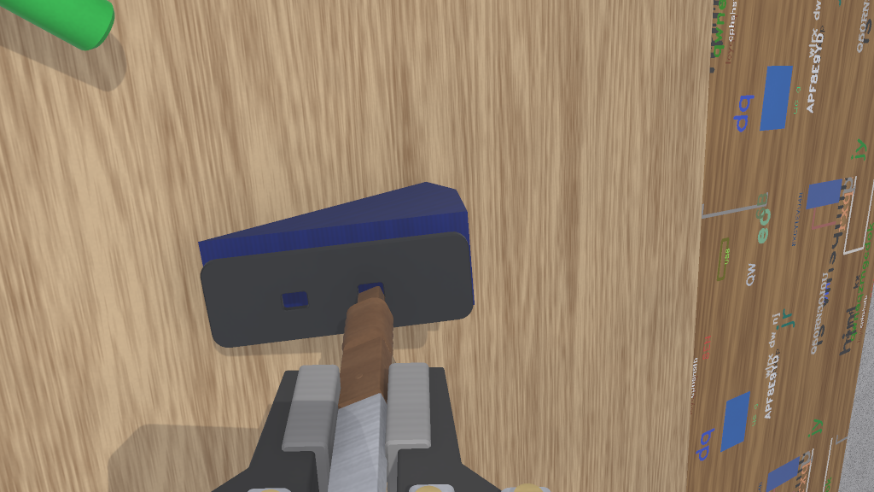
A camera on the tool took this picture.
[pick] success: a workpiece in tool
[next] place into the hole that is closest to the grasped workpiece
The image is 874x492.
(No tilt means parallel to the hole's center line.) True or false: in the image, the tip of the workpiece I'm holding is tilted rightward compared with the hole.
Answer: True
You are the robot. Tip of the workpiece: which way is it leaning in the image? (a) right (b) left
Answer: a
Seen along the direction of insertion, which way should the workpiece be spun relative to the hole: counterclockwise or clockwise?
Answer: It should be spun clockwise.
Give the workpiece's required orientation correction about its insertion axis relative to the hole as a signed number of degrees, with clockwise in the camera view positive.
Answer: 18°
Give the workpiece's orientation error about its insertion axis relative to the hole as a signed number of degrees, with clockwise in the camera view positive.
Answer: -18°
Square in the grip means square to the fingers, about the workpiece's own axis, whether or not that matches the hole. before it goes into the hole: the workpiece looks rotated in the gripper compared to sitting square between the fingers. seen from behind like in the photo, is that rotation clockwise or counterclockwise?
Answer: counterclockwise
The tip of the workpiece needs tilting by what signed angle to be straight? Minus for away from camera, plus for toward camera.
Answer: -2°
